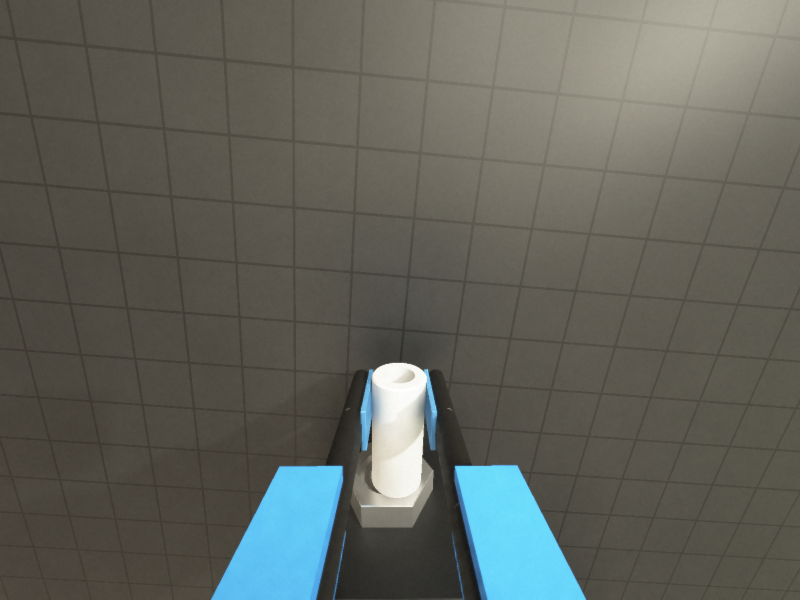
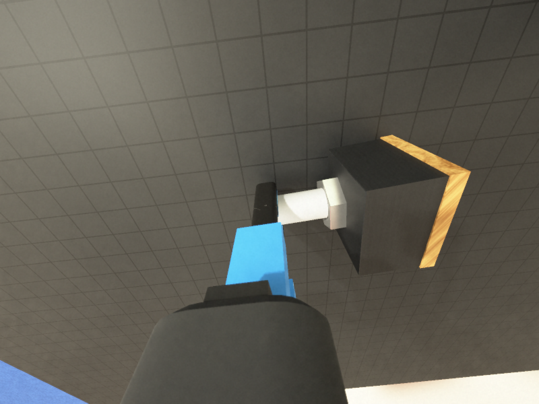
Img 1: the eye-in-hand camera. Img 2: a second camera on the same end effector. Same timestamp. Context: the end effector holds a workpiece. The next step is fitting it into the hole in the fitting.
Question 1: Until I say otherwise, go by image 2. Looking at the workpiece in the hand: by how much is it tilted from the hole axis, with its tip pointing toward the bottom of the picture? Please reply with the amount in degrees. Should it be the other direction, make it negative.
1

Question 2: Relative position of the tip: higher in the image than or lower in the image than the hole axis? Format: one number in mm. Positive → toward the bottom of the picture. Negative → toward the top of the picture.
-1.0

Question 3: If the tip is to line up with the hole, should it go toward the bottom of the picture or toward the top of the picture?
down

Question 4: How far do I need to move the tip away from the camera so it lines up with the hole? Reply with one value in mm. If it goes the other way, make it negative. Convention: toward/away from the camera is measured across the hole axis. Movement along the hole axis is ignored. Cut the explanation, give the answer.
6.2

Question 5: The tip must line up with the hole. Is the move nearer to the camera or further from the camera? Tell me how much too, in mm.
further, 6.2 mm
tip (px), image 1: [396, 475]
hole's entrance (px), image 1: [388, 470]
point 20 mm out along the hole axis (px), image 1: [388, 439]
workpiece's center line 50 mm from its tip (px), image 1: [398, 394]
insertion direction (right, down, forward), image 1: [0.00, 0.97, 0.26]
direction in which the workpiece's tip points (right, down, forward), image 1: [-0.03, 0.96, 0.26]
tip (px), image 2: [323, 202]
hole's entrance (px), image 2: [323, 204]
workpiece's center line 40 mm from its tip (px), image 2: [279, 210]
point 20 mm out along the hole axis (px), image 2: [301, 208]
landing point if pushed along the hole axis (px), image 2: [324, 202]
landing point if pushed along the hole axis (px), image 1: [396, 476]
